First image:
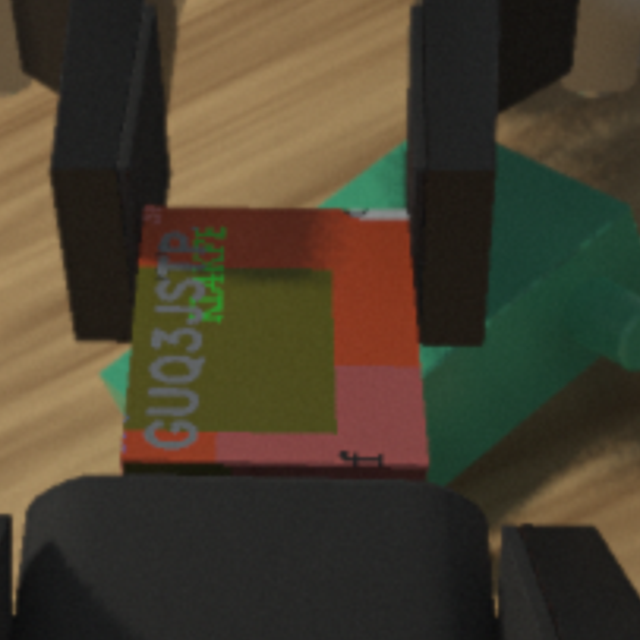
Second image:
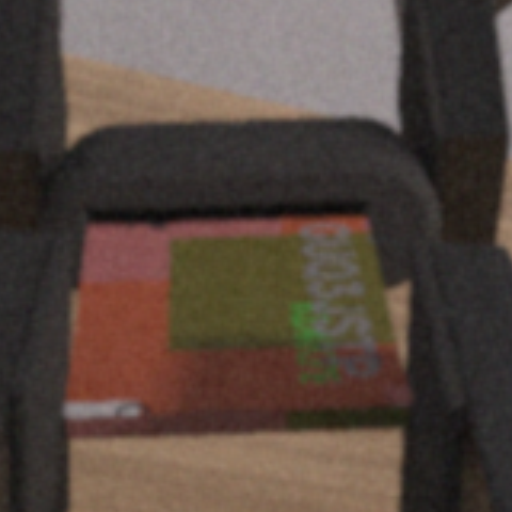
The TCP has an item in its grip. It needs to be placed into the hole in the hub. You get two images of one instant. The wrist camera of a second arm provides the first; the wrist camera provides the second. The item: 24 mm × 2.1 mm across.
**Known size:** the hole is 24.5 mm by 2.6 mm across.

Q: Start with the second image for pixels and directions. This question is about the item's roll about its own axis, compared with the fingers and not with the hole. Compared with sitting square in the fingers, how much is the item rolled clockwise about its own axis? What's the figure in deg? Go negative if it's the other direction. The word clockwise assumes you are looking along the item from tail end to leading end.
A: -3
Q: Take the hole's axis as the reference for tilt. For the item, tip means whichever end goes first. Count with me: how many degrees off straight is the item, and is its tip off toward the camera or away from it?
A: 8 degrees, toward the camera.
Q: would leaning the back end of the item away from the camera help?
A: no
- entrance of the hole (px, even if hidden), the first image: (275, 507)
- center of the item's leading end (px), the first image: (273, 472)
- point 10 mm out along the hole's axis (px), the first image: (276, 402)
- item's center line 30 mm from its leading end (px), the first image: (275, 229)
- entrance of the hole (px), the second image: (225, 222)
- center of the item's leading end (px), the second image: (227, 232)
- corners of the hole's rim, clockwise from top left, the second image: (86, 212), (363, 203), (364, 231), (87, 240)
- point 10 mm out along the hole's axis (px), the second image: (227, 254)
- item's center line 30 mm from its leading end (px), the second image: (237, 408)
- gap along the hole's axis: 3 mm
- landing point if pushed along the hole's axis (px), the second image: (227, 222)
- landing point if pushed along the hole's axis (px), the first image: (273, 507)
